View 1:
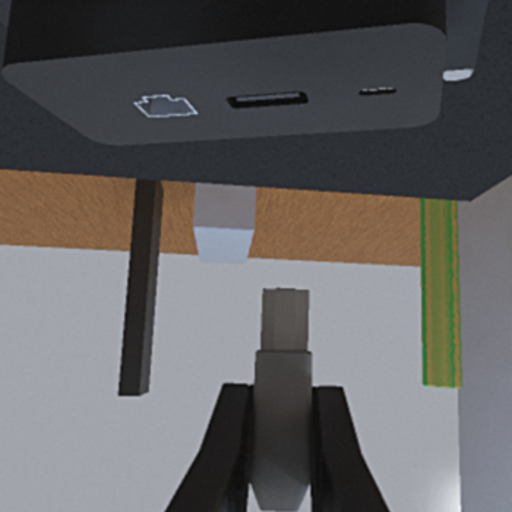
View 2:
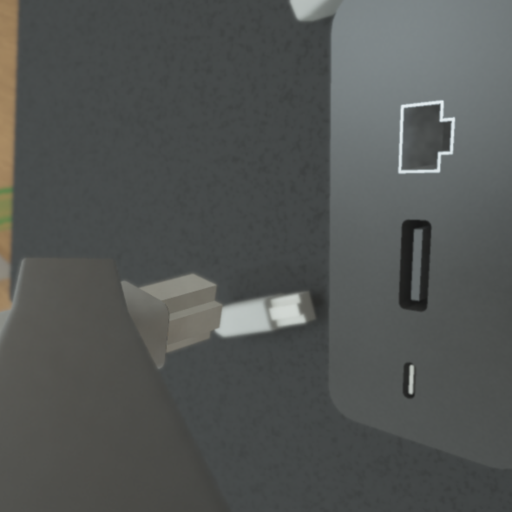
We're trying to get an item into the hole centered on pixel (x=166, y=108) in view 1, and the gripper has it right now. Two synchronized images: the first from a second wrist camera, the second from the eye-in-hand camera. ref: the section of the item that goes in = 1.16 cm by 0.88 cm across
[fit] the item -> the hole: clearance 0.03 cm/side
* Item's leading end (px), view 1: (285, 290)
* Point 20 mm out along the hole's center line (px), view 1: (160, 186)
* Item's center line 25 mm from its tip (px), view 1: (282, 392)
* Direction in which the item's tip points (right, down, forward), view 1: [0.03, -0.98, 0.18]
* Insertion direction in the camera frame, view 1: [0.03, -0.98, 0.18]
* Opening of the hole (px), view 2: (420, 138)
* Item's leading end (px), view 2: (202, 305)
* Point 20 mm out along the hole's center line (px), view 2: (357, 148)
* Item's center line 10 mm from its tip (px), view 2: (163, 317)
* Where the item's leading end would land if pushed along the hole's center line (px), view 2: (337, 265)
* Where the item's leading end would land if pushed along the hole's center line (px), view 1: (290, 131)
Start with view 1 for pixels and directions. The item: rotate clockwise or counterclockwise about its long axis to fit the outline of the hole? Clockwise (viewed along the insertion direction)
Counterclockwise
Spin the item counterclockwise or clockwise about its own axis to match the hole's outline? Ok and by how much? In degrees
13.1° counterclockwise
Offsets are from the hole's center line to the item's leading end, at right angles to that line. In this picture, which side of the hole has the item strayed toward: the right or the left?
It has strayed toward the right.
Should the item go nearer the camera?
Yes
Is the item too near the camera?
No
